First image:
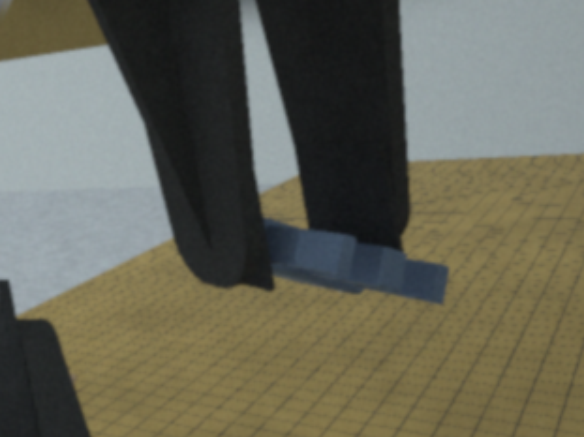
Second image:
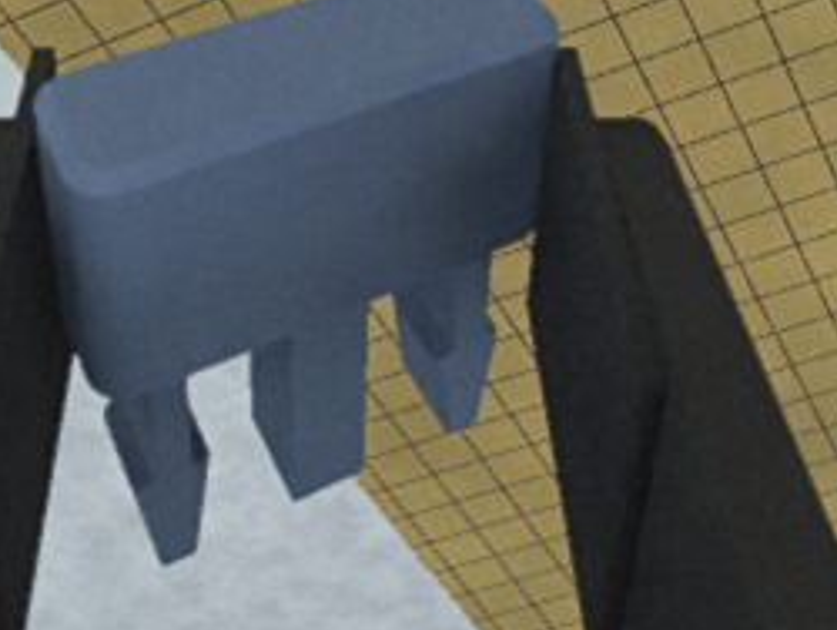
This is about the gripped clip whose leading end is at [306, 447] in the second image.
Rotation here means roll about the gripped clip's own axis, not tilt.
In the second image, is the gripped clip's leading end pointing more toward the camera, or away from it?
Away
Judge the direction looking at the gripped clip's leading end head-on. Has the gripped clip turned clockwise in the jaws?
Yes
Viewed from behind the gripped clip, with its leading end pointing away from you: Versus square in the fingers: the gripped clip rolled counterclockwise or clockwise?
Counterclockwise
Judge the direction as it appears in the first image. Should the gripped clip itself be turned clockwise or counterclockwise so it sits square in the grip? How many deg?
Counterclockwise, 26°
